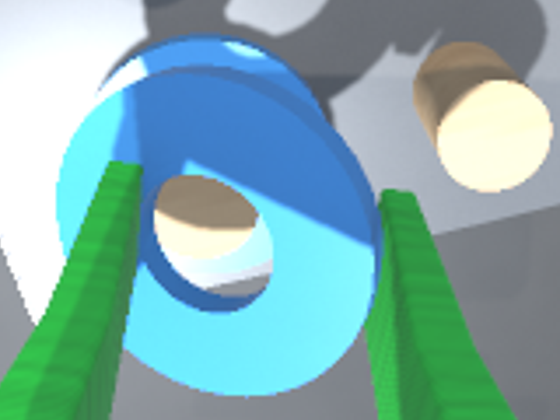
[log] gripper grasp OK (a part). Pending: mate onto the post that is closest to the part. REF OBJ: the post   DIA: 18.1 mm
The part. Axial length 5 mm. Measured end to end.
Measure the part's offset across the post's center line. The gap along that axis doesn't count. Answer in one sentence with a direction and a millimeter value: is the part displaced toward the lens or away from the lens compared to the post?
It is displaced 7.6 mm toward the lens.

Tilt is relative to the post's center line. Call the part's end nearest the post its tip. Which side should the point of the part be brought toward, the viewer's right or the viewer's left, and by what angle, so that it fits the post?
The viewer's left, 23°

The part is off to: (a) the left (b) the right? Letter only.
b
